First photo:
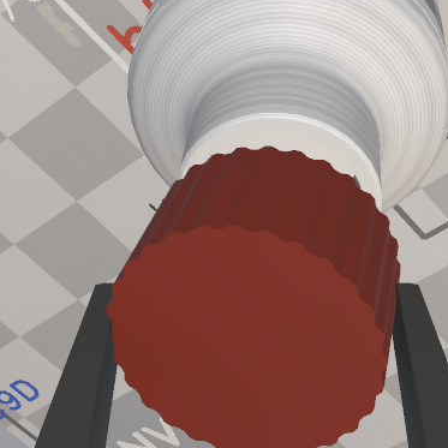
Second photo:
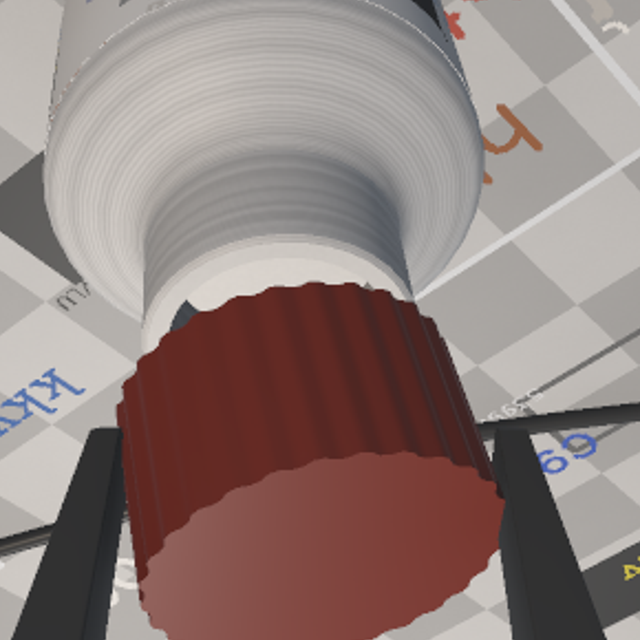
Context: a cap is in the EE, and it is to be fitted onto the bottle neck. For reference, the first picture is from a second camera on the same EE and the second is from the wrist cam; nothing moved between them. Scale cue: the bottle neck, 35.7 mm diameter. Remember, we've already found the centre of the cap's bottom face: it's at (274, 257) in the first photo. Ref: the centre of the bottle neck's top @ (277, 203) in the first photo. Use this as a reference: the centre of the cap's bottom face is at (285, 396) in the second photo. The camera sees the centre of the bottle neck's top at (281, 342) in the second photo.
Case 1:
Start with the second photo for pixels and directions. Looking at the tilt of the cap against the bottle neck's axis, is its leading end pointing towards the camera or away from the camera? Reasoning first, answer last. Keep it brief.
Leading end at (285, 396)
20 mm back along its center line: (322, 542)
If it were straight, that would be at (298, 535)
The difference has a component of 11.7 px away from the camera
At about 5.6 px/mm, that's 11.7 / 5.6 = 2.1 mm
Its rear end leans asin(2.1 / 20) = 6° that way, so its leading end points towards the camera
Answer: Towards
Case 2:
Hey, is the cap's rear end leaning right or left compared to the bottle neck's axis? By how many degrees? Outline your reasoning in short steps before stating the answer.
Leading end at (285, 396)
20 mm back along its center line: (322, 542)
If it were straight, that would be at (298, 535)
The difference has a component of 23.3 px right
At about 9.18 px/mm, that's 23.3 / 9.18 = 2.5 mm
Its rear end leans asin(2.5 / 20) = 7° that way, so its leading end points left
Answer: Right, 7 deg
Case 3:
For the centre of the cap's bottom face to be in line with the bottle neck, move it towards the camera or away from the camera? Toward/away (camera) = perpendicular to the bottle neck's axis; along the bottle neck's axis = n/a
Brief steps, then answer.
The second photo: leading end at (285, 396), bottle neck at (281, 342)
The first photo: leading end at (274, 257), bottle neck at (277, 203)
Let g be the gap along the axis, d the offset away from the second photo's camera, and s the offset to the right in the second photo
s ≈ -0.1 mm
In the second photo it looks 6.5 mm out along the axis: 0.71 g + 0.7 d = 6.5
In the first photo it looks 8.8 mm out along the axis: 0.61 g - 0.79 d + 0.1 s = 8.8
Solving: g = 11.4 mm, d = -2.3 mm
Answer: Away
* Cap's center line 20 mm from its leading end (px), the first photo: (246, 335)
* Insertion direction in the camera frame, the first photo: [0.08, -0.51, 0.85]
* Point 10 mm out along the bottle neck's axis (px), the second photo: (287, 401)
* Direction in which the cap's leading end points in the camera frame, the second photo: [-0.21, -0.68, 0.71]
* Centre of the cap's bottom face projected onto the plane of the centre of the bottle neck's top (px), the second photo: (279, 329)
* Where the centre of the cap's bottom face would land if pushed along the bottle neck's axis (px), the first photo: (278, 214)
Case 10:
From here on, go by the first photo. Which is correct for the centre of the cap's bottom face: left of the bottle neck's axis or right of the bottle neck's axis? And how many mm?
Right, 0.4 mm
